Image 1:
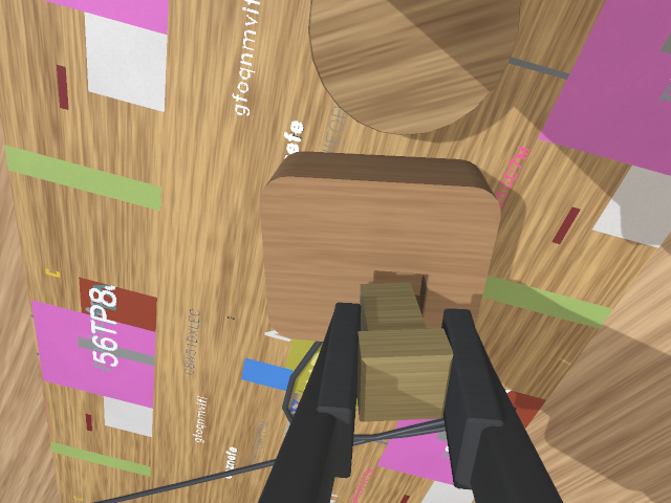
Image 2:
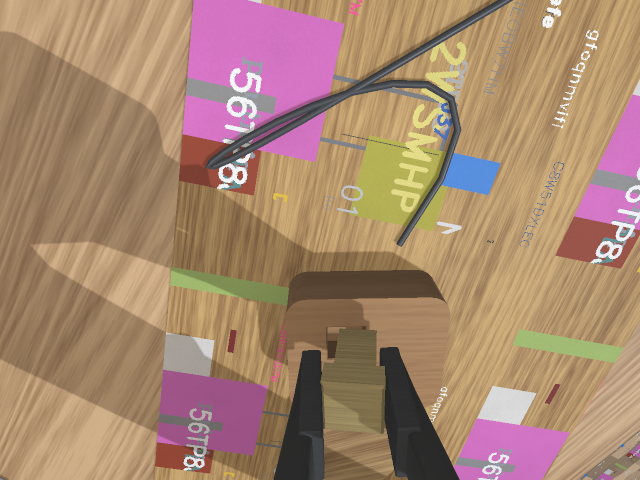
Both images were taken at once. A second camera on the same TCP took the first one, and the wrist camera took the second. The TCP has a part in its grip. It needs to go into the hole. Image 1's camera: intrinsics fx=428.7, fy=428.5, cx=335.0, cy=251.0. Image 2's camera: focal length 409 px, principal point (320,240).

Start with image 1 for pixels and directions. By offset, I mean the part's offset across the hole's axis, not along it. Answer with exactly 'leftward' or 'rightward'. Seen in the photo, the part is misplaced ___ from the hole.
leftward
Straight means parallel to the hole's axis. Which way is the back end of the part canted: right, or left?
It's canted right.
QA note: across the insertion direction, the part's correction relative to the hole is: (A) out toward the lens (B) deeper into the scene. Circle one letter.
A
